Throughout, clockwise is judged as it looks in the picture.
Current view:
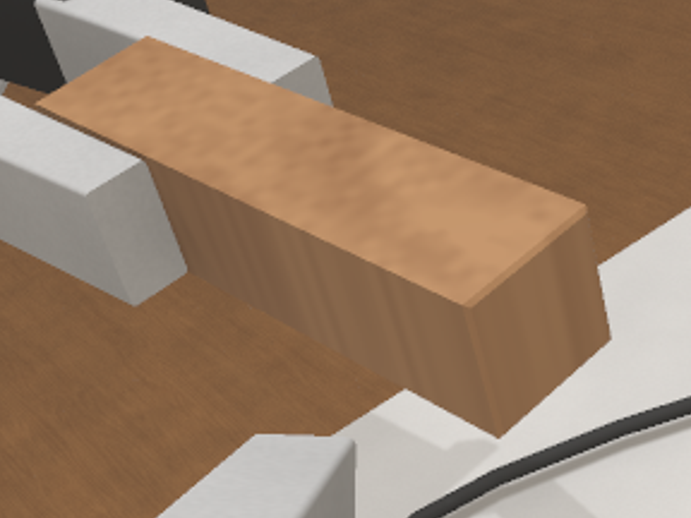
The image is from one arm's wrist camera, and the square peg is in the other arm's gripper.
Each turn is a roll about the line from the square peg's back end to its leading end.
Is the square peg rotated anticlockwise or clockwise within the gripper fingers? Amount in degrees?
anticlockwise, 2°
